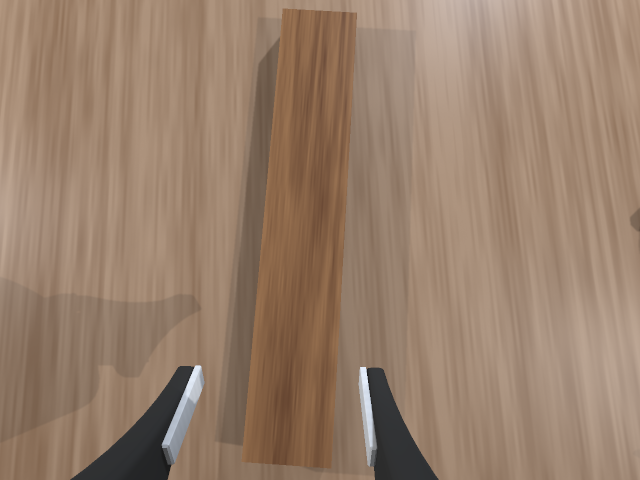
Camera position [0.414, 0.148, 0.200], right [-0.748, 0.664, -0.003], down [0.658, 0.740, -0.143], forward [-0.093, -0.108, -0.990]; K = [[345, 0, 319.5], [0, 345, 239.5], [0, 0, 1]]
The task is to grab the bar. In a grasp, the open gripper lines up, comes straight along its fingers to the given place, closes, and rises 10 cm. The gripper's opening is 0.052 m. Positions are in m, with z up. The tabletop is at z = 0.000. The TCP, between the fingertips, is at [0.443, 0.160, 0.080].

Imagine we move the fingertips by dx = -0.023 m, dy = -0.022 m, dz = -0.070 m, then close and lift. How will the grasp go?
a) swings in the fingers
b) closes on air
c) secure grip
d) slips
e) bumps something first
c

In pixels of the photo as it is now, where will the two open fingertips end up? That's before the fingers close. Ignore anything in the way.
[254, 281] and [349, 282]

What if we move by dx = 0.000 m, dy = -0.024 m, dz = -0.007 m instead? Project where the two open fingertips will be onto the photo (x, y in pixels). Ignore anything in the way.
[168, 317] and [312, 318]

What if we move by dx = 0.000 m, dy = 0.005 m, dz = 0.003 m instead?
[208, 387] and [369, 388]

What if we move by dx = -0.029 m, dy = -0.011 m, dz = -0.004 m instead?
[250, 290] and [396, 292]

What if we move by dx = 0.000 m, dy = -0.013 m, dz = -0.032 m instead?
[209, 331] and [330, 332]

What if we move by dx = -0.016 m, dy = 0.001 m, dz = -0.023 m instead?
[256, 334] and [384, 335]

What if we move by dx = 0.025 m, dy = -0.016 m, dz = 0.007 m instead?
[100, 396] and [267, 397]

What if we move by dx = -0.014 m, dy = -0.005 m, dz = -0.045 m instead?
[252, 322] and [363, 323]
